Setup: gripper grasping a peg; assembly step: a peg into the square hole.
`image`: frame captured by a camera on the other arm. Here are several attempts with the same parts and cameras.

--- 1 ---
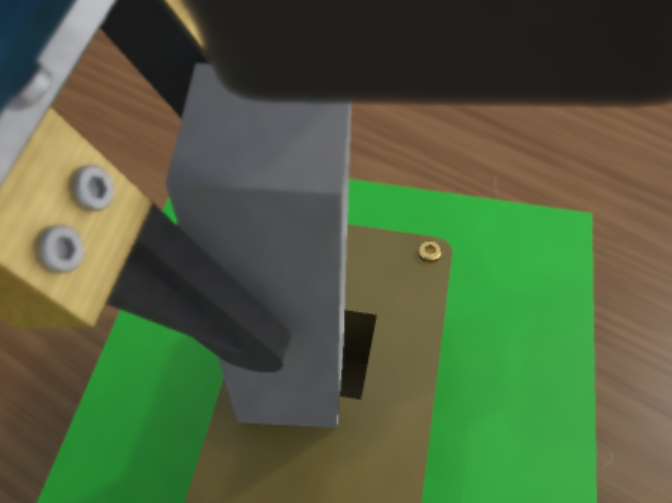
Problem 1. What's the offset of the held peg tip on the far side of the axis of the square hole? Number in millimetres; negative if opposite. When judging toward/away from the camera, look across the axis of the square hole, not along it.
-7.2

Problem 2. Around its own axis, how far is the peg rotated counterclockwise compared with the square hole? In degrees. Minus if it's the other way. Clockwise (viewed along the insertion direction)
7.2

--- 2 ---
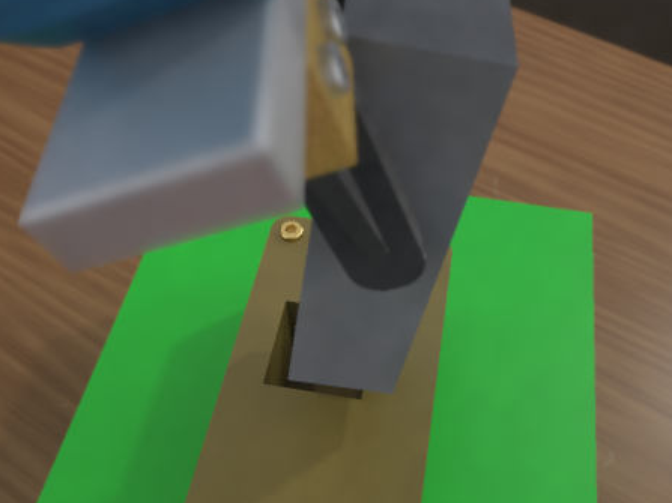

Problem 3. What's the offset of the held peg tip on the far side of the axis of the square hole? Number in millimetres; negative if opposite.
-5.4

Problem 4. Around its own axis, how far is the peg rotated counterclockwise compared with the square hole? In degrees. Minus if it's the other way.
5.7

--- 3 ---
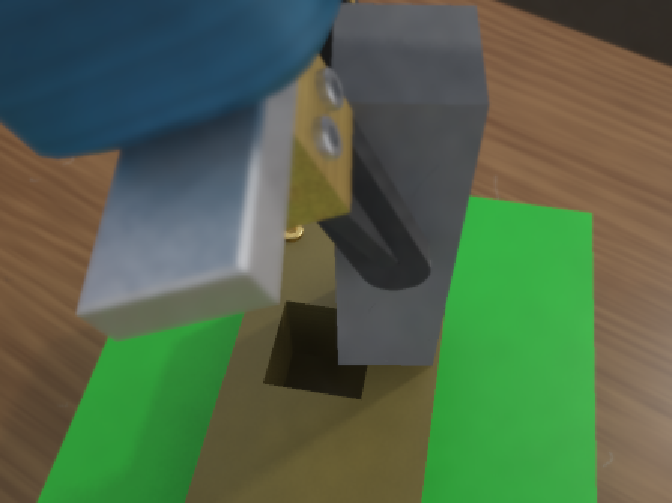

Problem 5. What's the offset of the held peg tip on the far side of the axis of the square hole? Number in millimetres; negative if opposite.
6.3

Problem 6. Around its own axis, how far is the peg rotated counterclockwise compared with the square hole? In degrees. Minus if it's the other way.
9.4

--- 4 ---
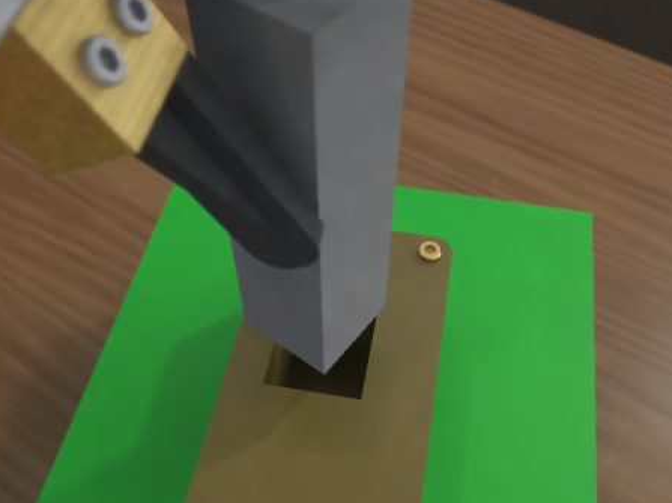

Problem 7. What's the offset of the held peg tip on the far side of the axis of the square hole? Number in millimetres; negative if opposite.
1.6

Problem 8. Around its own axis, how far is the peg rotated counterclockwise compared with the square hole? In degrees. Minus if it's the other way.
-26.7

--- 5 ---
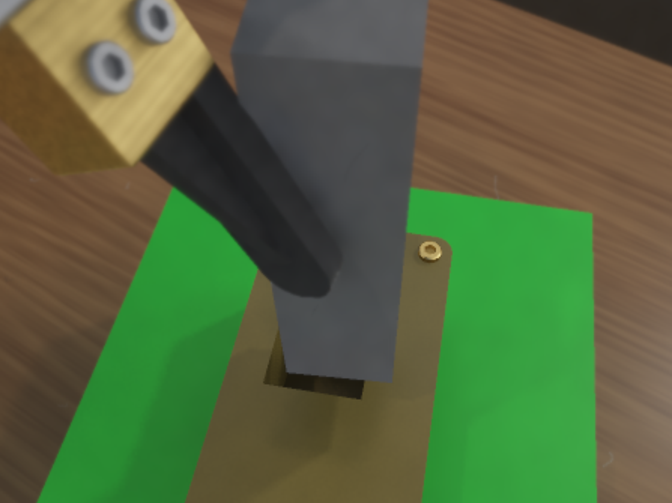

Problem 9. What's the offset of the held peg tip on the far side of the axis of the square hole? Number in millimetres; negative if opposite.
-4.0

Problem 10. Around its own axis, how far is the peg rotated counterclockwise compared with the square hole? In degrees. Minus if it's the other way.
3.7

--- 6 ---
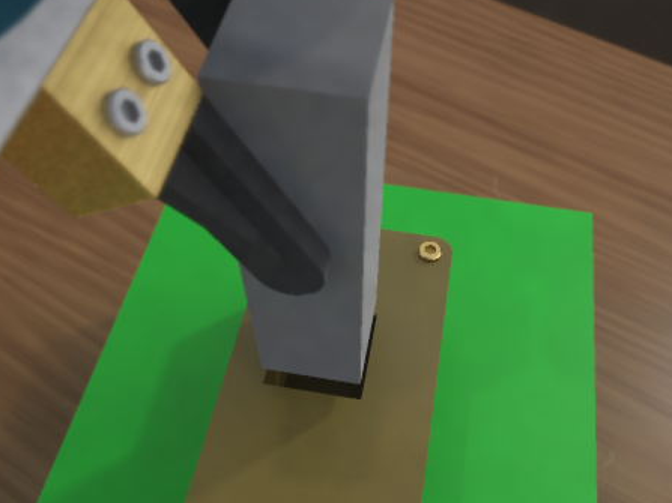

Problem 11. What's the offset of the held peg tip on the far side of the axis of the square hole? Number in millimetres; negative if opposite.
0.0

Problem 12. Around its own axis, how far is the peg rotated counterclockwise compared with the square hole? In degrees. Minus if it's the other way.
0.0

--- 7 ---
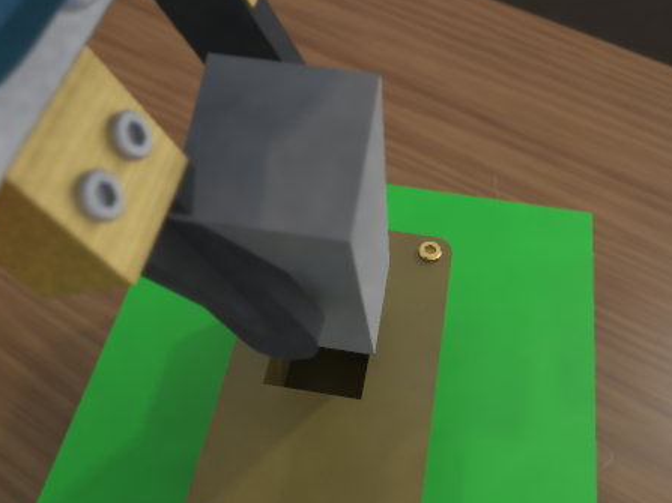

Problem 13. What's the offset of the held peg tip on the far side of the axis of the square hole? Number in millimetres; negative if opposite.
6.4

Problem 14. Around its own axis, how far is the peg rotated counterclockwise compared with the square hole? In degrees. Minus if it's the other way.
0.0

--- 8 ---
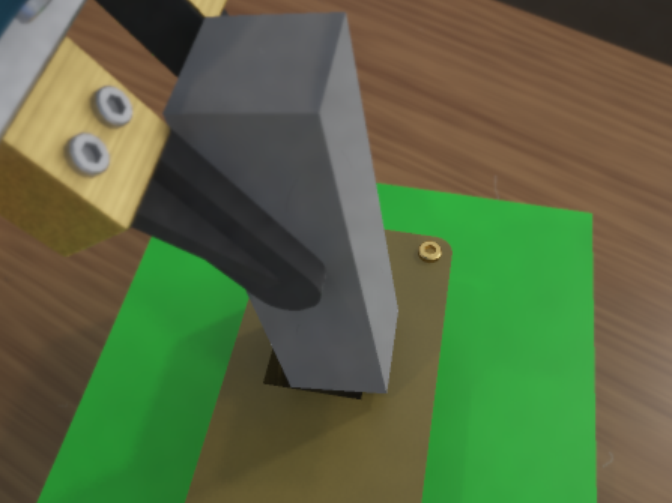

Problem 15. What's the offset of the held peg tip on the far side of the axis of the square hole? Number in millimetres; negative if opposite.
-1.3

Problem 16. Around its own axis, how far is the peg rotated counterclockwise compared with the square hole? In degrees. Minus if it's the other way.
1.6
